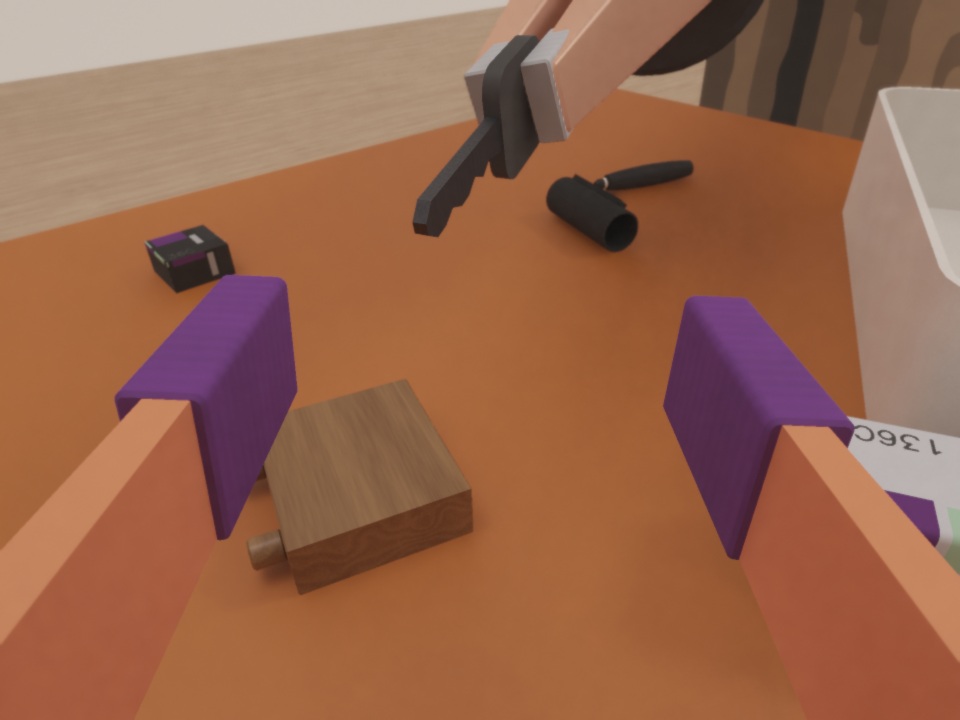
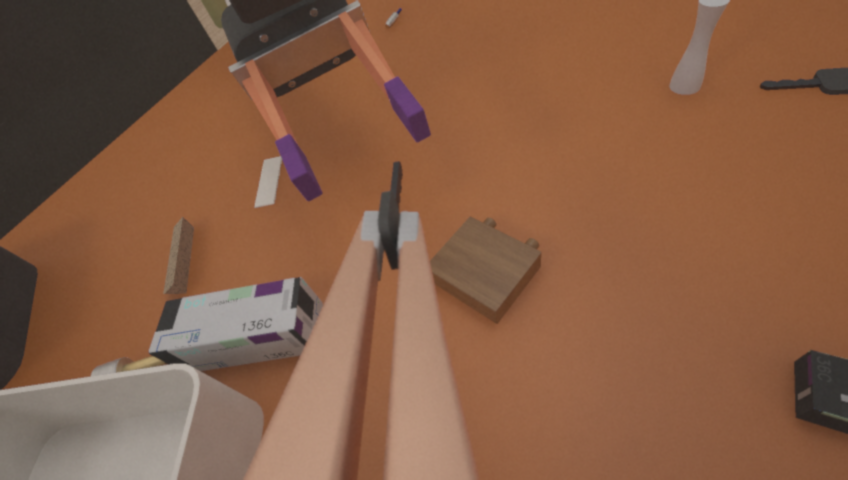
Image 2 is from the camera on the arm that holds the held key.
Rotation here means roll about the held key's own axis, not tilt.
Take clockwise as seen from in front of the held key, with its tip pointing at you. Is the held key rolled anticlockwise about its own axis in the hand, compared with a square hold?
No
